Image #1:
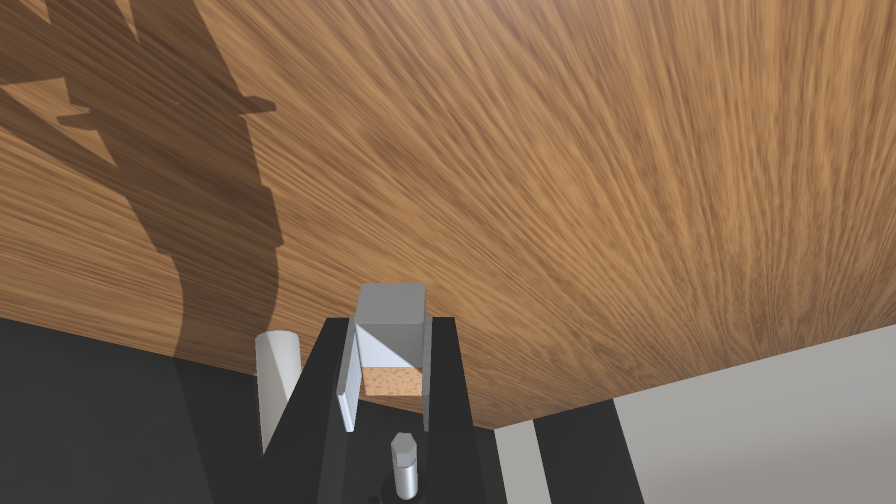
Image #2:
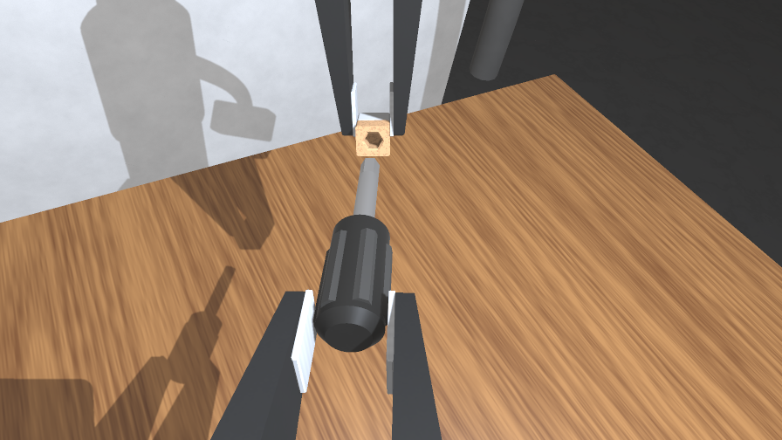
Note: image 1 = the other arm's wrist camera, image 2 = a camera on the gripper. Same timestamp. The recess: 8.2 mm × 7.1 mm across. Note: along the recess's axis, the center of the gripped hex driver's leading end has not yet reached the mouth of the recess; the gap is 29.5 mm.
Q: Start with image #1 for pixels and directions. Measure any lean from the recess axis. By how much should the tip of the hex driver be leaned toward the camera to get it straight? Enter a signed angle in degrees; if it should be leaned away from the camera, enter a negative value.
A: -13°
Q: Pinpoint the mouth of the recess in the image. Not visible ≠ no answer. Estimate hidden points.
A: (397, 373)
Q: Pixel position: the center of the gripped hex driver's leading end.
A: (403, 442)
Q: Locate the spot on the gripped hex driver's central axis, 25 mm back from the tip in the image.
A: (405, 473)
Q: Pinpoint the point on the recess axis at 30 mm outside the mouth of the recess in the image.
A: (403, 444)
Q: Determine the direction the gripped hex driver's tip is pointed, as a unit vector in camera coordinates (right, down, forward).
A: [0.03, -0.67, -0.74]
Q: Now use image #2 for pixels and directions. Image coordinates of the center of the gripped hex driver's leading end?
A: (370, 164)
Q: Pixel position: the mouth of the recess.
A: (372, 141)
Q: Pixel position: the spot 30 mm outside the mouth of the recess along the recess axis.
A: (370, 164)
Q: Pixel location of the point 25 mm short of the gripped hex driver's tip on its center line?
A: (365, 203)
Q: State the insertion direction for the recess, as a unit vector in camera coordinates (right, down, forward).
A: [0.00, -0.46, 0.89]
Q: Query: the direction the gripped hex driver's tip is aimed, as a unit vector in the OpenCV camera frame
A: [0.03, -0.64, 0.77]
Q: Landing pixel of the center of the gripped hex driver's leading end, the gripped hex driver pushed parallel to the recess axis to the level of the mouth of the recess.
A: (372, 141)
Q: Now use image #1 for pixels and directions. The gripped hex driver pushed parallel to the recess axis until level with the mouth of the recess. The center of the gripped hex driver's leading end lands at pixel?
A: (397, 373)
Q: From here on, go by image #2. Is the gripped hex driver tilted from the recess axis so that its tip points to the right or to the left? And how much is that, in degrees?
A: 1 deg right
